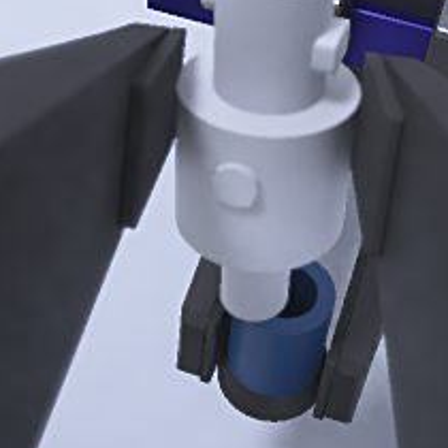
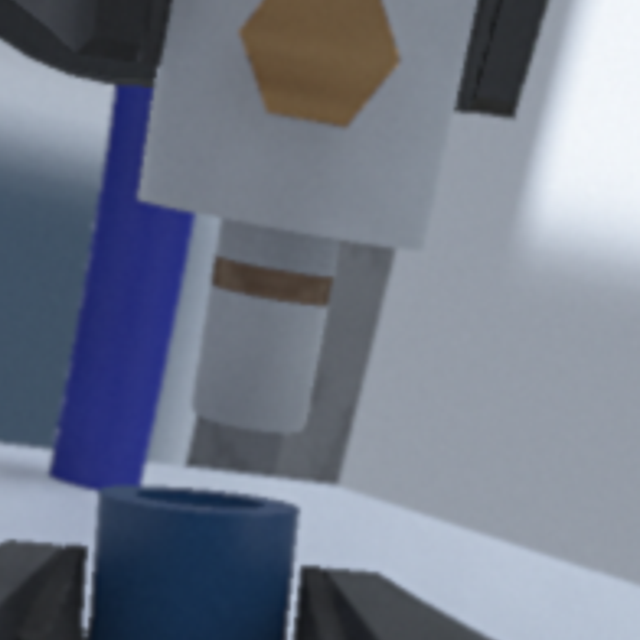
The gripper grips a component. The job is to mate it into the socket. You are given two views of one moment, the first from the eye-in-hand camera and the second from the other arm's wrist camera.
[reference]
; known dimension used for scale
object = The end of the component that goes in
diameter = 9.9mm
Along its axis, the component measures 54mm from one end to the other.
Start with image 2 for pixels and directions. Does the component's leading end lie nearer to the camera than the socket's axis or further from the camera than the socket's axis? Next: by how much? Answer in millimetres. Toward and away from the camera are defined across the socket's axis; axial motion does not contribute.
further, 8 mm

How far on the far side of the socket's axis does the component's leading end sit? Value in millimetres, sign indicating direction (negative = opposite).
8

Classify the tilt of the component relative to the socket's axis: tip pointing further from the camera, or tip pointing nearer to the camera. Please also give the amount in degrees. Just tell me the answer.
further, 7 deg

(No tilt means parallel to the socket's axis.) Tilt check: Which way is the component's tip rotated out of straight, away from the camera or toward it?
The tip is rotated 7° away from the camera.

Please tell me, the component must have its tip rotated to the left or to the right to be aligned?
To the right.

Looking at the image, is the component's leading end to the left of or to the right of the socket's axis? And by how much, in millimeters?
right, 3 mm

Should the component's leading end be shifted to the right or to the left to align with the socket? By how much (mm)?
left, 3 mm

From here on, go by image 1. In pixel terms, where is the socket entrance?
[286, 290]

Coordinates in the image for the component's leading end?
[254, 297]

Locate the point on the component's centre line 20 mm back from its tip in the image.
[261, 190]

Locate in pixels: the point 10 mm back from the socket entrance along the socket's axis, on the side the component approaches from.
[293, 250]

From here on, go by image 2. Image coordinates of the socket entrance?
[199, 499]

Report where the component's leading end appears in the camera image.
[247, 419]

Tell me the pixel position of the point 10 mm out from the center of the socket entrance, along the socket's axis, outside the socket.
[210, 373]

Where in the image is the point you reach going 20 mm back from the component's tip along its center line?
[290, 175]

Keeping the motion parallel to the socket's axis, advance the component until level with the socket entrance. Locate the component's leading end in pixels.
[240, 493]

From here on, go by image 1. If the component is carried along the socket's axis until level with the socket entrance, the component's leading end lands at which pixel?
[250, 322]

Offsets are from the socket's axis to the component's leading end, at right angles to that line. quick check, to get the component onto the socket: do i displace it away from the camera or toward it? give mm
away from the camera, 7 mm

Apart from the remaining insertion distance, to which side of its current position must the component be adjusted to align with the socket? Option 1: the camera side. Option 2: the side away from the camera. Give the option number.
2
